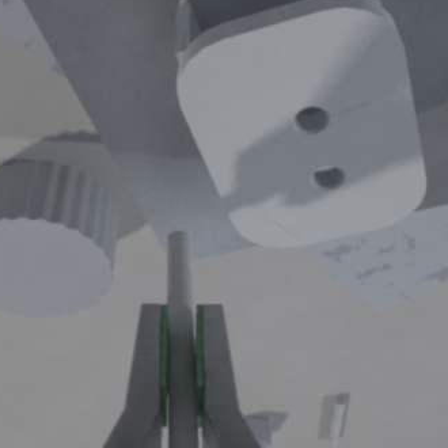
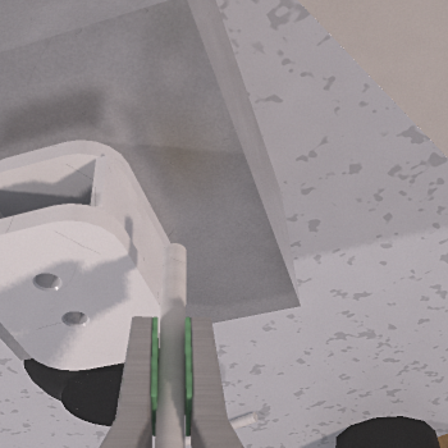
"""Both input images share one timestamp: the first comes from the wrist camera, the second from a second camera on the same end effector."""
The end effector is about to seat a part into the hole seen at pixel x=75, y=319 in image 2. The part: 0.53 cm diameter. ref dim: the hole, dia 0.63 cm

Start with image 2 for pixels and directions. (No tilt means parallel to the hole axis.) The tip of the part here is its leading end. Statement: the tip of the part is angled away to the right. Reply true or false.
true

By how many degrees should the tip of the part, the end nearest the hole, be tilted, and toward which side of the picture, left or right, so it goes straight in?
1.5° to the left

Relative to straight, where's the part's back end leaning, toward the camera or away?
It's leaning toward the camera.

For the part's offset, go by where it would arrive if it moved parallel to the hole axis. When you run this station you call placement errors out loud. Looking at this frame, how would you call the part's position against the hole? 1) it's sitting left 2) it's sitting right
2

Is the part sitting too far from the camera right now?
No

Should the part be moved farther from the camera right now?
Yes
